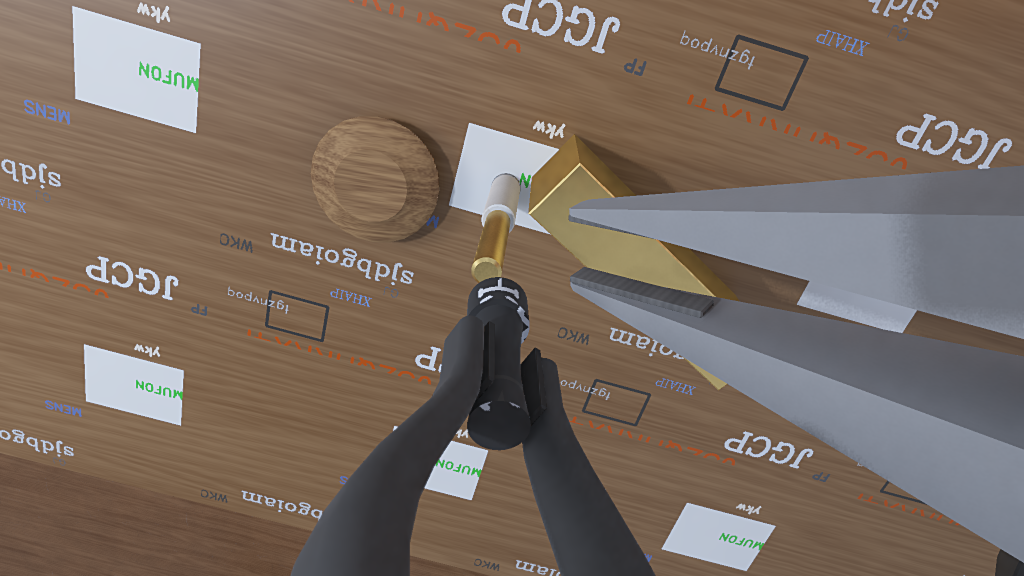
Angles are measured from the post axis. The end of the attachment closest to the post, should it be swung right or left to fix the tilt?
It should be swung right.
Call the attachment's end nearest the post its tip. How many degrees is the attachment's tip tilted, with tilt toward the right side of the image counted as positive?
-5.2°
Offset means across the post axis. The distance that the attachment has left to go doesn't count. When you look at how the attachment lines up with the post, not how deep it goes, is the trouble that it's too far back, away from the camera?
No
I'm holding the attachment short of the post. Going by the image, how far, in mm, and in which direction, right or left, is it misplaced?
5.3 mm, right
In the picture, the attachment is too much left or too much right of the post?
Too much right
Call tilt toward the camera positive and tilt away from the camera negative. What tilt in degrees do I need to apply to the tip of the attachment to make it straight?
-2.1°
